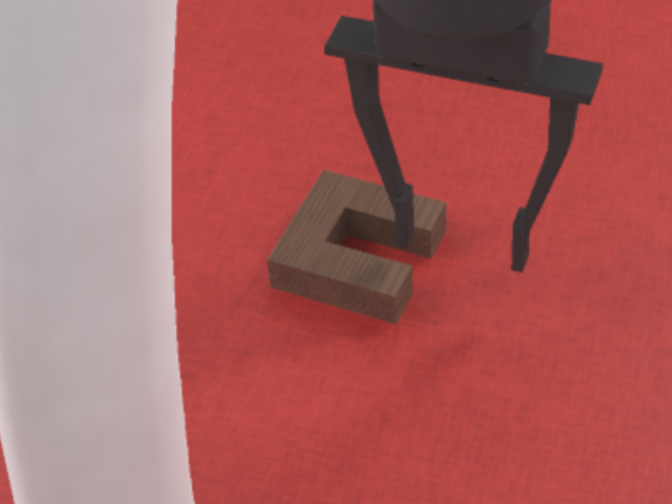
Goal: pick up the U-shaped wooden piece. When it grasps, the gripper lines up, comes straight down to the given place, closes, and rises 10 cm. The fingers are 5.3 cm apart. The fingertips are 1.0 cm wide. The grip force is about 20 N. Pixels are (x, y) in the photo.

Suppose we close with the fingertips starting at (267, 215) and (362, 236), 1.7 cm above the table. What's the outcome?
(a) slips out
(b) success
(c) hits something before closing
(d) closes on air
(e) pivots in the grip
b
